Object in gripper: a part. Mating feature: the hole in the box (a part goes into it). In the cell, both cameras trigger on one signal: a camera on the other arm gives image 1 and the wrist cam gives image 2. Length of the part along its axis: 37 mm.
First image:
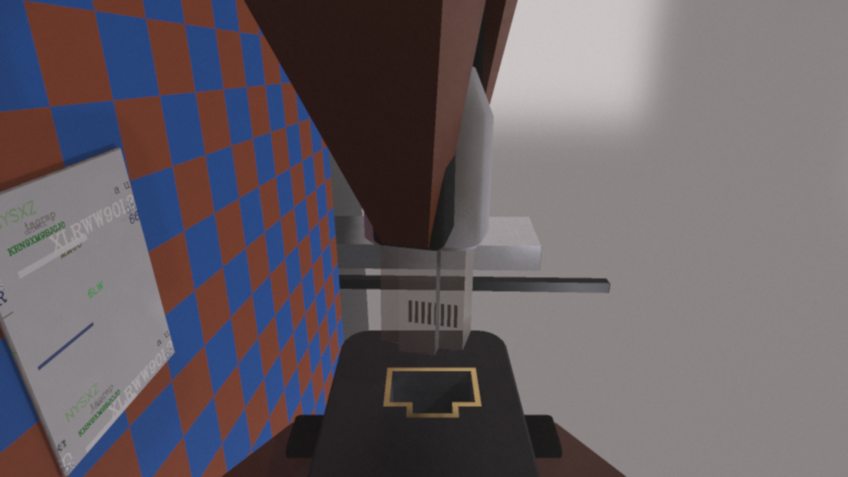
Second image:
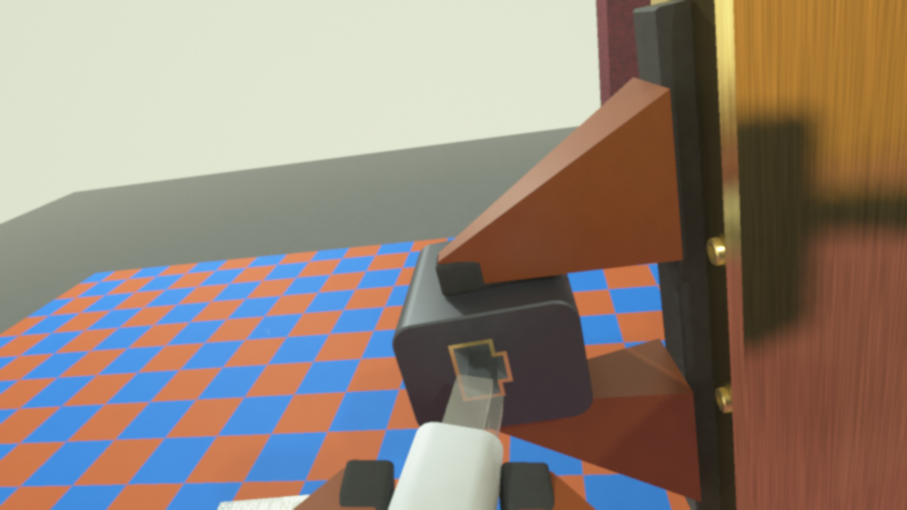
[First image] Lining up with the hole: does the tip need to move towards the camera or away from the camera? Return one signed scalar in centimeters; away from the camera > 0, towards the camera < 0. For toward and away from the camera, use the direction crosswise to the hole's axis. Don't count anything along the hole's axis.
-0.06
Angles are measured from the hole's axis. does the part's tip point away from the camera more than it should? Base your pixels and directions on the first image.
no
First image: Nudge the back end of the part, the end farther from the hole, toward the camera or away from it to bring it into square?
Toward the camera
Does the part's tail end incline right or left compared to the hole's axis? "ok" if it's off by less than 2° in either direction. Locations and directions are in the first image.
ok
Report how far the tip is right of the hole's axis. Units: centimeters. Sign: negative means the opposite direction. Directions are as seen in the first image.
-0.08
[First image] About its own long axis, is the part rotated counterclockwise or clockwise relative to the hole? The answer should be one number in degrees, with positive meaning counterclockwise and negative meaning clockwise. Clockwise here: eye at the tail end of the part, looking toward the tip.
-15
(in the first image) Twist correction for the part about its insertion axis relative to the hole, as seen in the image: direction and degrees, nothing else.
counterclockwise 15°
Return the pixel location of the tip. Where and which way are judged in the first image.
(426,337)
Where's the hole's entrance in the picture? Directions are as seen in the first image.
(431,386)
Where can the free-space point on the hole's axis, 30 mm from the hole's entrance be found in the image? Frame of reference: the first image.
(433,193)
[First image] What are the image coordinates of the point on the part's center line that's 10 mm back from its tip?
(427,271)
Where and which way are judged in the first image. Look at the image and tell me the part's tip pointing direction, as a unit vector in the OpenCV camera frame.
[-0.01, 0.97, 0.25]
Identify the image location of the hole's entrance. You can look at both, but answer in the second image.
(477,371)
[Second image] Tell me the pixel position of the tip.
(474,400)
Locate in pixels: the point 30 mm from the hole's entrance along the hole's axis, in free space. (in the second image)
(472,489)
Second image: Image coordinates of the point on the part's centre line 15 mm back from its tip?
(458,460)
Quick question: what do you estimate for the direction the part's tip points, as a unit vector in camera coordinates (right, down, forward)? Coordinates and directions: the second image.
[0.20, -0.41, 0.89]
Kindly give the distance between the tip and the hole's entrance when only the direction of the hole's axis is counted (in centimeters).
0.82
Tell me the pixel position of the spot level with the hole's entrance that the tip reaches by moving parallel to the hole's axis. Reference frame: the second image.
(475,374)
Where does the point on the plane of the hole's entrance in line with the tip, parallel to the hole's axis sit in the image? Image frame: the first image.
(426,383)
